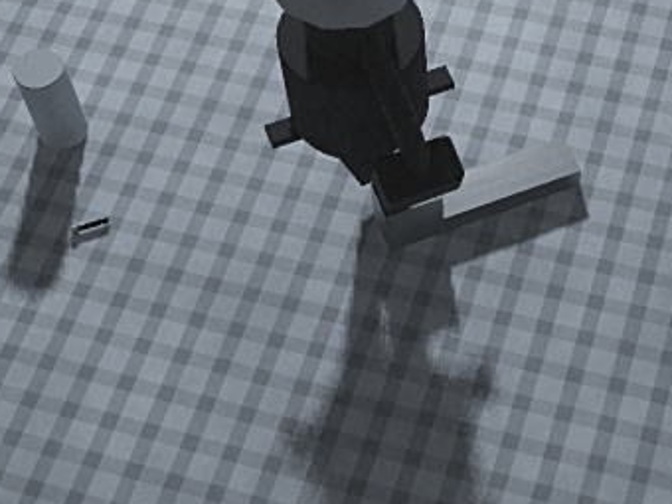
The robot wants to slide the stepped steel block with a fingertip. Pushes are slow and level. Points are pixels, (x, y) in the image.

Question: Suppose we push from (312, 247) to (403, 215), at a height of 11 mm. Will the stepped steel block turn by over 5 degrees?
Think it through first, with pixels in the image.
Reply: In the image, it goes mostly right.
The center of mass is at (456, 195).
The push's line passes through the center of mass.
Pushing right, through the center of mass, slides it with almost no turn.
Answer: No
